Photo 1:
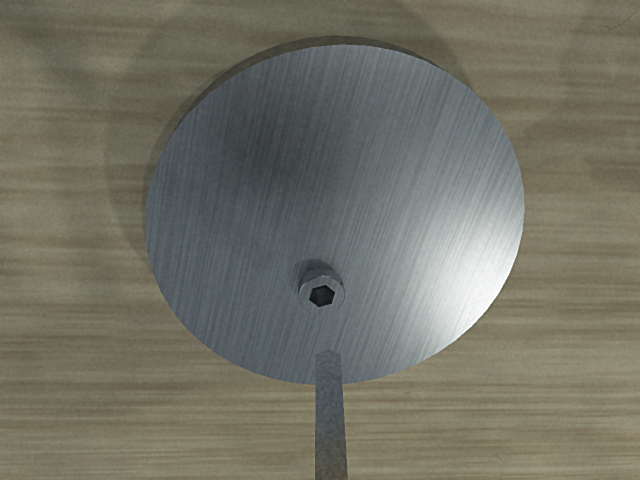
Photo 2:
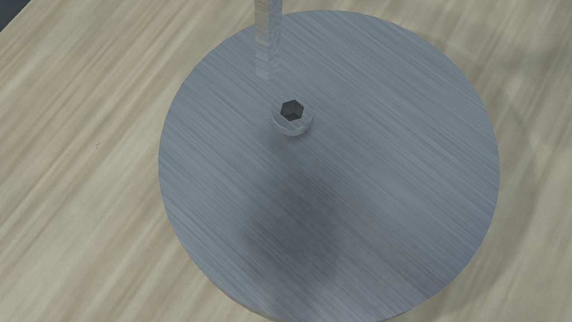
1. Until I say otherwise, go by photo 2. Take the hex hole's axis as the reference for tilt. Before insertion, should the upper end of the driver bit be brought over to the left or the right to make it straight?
left
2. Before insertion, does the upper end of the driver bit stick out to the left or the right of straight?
right
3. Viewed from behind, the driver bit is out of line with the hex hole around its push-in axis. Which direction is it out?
Counterclockwise
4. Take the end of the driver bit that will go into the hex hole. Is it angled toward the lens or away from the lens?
Toward the lens
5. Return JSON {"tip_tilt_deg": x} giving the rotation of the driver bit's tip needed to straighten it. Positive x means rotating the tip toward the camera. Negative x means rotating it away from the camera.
{"tip_tilt_deg": -3}
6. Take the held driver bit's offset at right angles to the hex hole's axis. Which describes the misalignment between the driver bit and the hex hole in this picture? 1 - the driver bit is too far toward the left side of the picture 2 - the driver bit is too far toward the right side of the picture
1
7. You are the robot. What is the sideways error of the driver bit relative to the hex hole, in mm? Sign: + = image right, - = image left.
-8.9 mm
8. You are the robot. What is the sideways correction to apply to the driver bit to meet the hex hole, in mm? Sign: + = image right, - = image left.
+8.9 mm
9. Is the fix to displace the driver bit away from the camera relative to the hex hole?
No
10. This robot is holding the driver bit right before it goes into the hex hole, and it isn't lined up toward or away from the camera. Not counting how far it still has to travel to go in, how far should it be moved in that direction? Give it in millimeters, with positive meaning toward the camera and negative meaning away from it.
+5.0 mm
